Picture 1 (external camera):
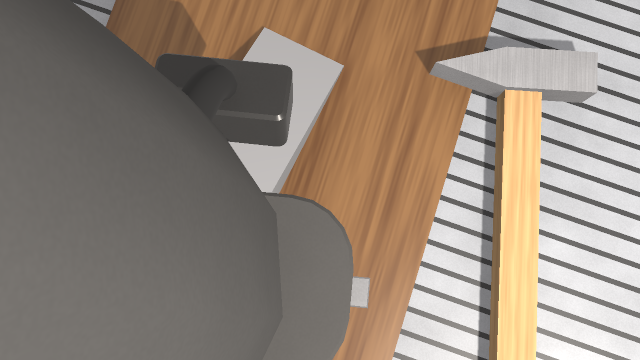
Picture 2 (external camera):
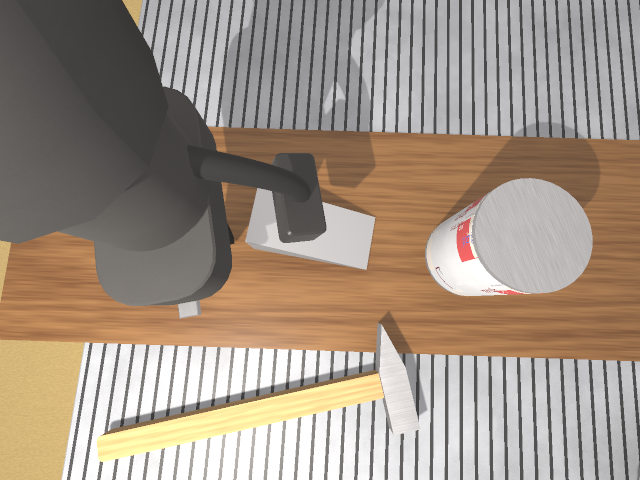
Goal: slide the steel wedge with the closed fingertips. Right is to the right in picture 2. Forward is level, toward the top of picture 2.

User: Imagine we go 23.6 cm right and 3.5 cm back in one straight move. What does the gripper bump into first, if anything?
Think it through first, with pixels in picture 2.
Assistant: Path of the gripper's tip: (226, 241) to (484, 279)
Height above the table: 0.5 cm to 0.5 cm
After 1.3 cm, a finger hits the steel wedge at (245, 241).
Answer: The steel wedge
